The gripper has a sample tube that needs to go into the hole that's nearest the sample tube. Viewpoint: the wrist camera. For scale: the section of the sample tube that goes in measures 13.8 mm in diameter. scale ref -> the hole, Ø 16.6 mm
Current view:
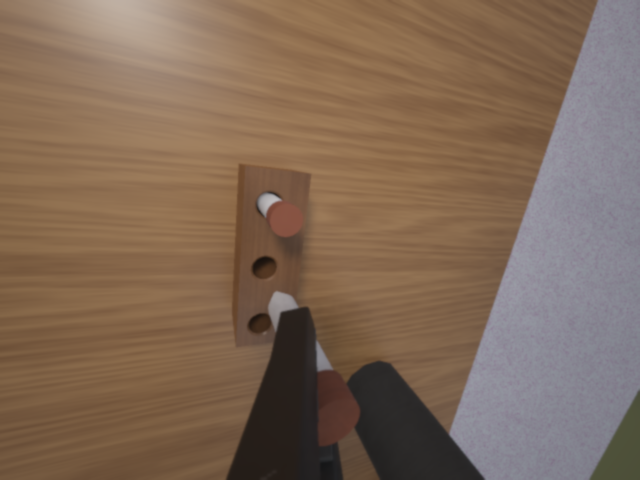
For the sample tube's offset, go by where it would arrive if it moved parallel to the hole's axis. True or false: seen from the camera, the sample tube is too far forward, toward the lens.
True
